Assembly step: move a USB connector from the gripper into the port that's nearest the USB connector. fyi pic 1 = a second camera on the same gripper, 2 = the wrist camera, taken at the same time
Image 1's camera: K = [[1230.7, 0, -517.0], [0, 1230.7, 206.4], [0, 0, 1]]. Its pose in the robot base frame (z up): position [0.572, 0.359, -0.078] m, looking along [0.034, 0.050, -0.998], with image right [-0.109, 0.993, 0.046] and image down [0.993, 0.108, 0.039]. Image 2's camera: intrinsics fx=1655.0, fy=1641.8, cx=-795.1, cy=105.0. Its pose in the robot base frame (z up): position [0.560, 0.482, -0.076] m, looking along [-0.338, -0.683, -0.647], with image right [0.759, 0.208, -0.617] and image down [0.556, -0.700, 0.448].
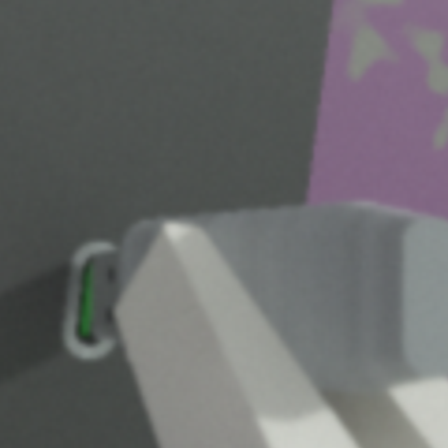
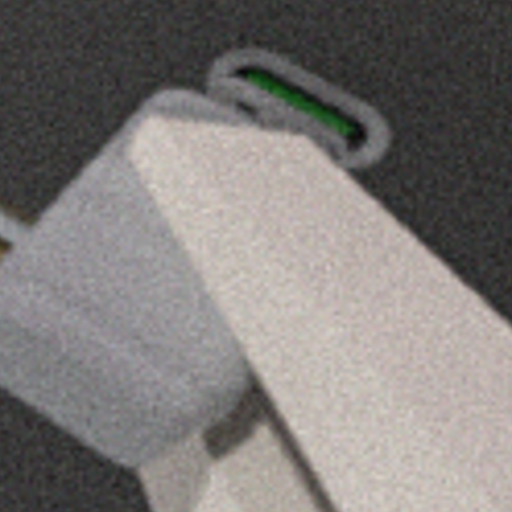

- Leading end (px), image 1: (103, 295)
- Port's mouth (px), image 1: (93, 300)
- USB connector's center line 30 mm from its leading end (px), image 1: (353, 297)
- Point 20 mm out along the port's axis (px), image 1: (233, 329)
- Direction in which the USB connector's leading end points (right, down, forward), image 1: [-0.06, 0.07, 1.00]
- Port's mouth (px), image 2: (296, 108)
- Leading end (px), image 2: (278, 117)
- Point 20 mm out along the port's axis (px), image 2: (230, 264)
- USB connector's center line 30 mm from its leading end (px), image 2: (113, 332)
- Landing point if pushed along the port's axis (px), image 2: (284, 105)
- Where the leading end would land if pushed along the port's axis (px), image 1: (92, 293)
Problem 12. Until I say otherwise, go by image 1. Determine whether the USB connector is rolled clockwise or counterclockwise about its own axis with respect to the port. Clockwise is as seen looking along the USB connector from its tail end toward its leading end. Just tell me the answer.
Counterclockwise
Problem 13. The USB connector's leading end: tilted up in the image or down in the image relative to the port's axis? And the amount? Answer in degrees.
Down, 6.2 degrees
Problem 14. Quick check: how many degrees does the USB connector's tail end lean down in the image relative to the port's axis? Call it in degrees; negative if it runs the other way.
-6.2
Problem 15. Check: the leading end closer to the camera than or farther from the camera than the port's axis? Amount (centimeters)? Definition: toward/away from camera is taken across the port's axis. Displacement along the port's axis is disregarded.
Closer, 0.03 cm
